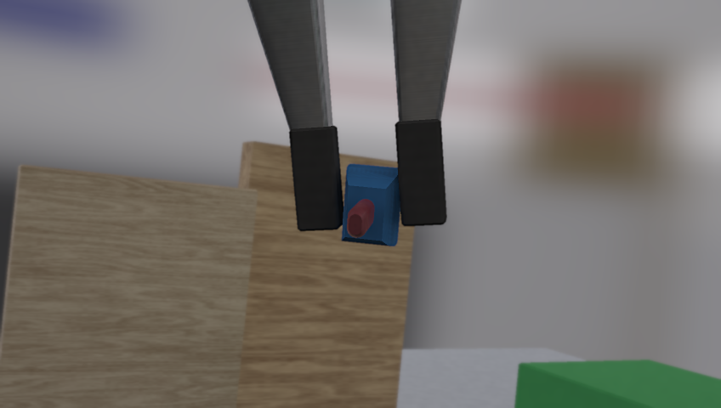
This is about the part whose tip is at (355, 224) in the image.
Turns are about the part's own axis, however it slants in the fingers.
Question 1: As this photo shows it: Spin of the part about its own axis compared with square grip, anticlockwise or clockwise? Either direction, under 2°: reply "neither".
clockwise

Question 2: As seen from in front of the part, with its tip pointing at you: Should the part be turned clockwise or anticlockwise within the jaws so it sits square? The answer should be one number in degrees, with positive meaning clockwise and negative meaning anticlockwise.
-9

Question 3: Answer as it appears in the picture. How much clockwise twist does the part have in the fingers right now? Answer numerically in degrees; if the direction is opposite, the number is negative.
9

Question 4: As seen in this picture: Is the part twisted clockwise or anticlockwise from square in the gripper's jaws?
clockwise
